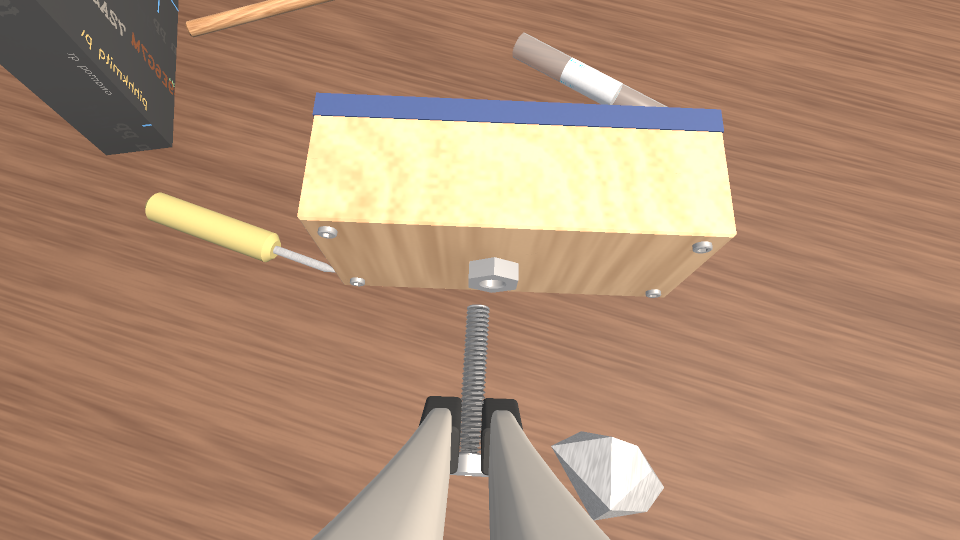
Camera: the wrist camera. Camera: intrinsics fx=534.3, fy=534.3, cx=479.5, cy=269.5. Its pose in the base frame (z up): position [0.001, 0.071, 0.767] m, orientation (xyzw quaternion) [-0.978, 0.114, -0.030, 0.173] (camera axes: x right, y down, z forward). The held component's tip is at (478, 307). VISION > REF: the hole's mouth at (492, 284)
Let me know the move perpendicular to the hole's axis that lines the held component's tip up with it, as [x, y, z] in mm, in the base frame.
[3.4, -1.0, -1.5]
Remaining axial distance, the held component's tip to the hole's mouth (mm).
7.0 mm
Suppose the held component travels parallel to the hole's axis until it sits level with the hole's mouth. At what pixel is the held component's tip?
(479, 281)
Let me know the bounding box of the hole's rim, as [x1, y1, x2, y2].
[480, 280, 504, 288]
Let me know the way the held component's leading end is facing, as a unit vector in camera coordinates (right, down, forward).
[0.06, -0.93, 0.37]
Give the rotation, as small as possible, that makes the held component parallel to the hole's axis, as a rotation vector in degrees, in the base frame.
[2, 0, 1]
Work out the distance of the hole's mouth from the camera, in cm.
14.1 cm
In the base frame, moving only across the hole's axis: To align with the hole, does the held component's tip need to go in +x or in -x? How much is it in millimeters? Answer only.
+x, 3.4 mm
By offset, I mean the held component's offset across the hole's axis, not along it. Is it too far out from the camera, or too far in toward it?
Too far in toward the camera, 1.6 mm.
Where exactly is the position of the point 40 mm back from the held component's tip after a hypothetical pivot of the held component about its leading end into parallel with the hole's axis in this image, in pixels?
(472, 474)
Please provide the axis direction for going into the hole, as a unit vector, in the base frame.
[0.27, 0.96, 0.00]
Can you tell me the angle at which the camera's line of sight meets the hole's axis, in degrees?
71.2°
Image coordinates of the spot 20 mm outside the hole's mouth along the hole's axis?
(490, 359)
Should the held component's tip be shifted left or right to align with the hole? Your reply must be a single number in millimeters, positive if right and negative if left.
3.5
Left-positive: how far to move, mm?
-3.5 mm
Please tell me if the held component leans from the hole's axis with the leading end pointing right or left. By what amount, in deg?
Right, 1.3°
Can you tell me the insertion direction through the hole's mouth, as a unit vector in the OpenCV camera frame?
[0.04, -0.94, 0.35]
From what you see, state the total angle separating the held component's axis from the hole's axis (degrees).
2.2°
